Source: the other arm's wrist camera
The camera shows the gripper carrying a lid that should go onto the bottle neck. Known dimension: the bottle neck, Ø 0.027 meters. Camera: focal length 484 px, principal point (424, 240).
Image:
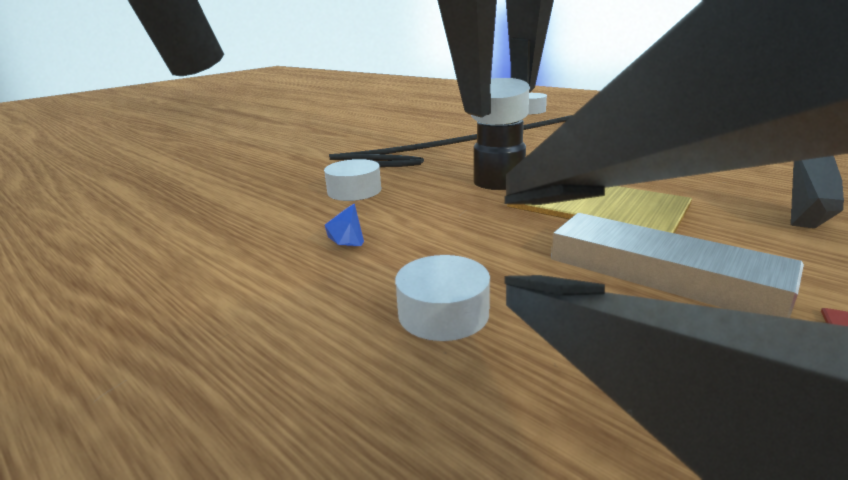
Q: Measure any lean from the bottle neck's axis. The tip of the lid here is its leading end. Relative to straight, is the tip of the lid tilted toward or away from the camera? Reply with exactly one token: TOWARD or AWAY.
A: AWAY
